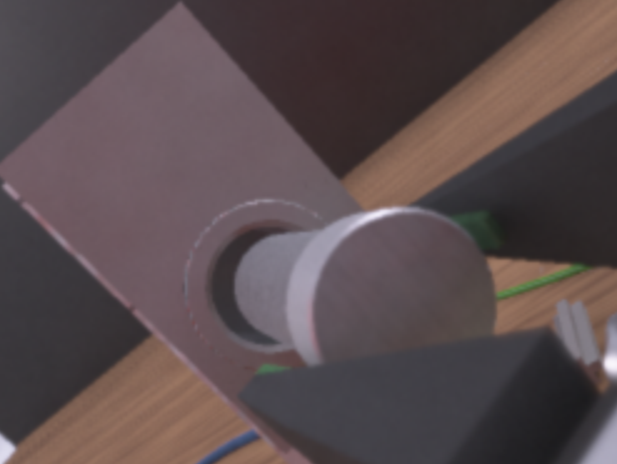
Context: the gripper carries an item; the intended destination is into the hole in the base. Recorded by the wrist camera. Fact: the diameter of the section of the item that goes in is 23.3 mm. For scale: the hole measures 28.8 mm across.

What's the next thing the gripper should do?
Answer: It's lined up and straight, so guide it straight in.
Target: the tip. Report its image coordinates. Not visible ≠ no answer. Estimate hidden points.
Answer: x=284, y=285
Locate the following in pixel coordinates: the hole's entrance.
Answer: x=272, y=286
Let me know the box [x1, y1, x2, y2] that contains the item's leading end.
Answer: [242, 243, 324, 327]
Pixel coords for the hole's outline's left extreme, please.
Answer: x=212, y=287
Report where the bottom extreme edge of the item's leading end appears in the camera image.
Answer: x=284, y=327
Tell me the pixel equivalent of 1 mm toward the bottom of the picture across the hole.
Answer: 4.2
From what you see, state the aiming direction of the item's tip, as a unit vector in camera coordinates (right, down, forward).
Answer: [-0.26, -0.08, 0.96]
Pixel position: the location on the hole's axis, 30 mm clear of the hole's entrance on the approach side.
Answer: x=303, y=293
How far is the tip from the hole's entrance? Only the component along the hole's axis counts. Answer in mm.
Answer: Unclear from nearly end-on: about 6 to 25 mm. A side view would help.
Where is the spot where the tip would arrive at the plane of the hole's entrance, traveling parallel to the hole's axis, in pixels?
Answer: x=275, y=284
